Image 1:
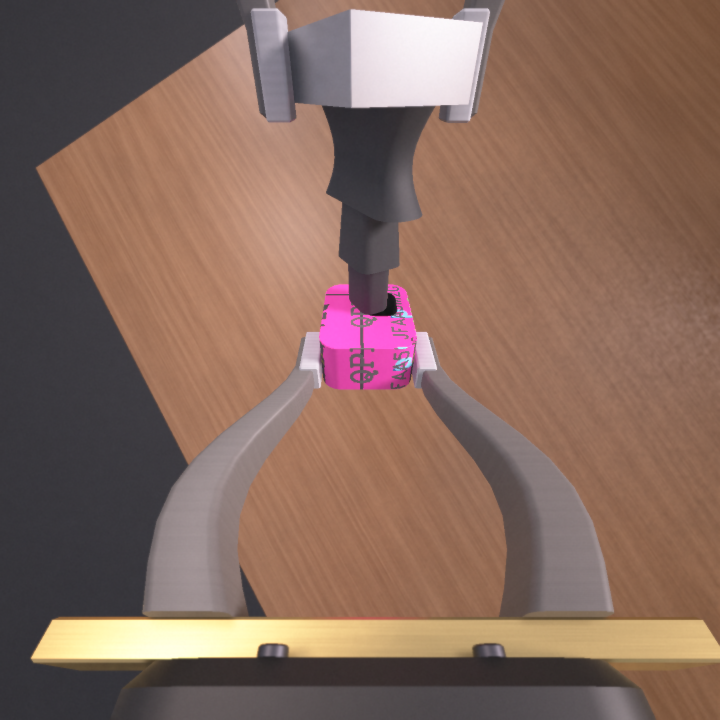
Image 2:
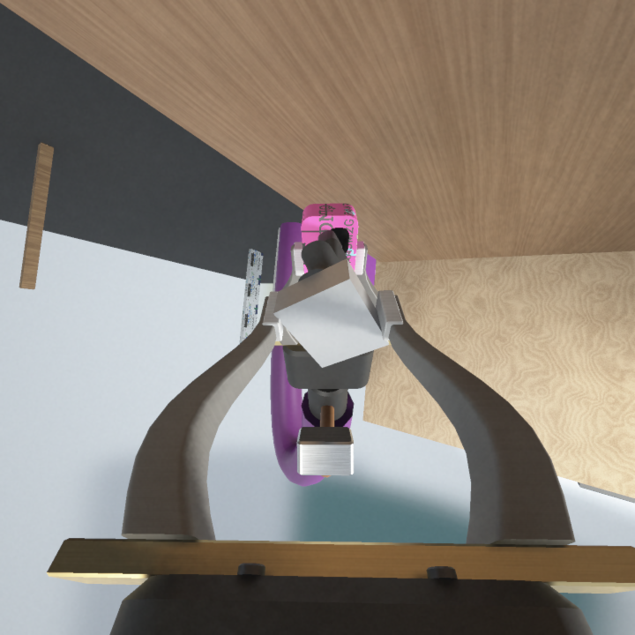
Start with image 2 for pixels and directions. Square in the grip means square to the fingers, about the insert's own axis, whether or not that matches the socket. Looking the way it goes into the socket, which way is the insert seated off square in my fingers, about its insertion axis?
Counterclockwise
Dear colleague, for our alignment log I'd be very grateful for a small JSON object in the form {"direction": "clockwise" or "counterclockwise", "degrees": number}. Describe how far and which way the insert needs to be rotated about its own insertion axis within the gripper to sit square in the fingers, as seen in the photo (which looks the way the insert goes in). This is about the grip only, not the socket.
{"direction": "clockwise", "degrees": 29}
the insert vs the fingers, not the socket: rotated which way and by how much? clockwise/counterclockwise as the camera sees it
counterclockwise, 29°
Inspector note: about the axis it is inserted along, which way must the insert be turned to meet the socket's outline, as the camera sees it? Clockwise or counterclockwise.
clockwise
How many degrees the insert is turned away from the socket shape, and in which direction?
29° counterclockwise
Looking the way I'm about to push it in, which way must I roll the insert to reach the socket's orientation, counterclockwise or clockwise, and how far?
Clockwise, 29°.
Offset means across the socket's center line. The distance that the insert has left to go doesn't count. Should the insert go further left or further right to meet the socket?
right
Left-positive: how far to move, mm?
-5.1 mm
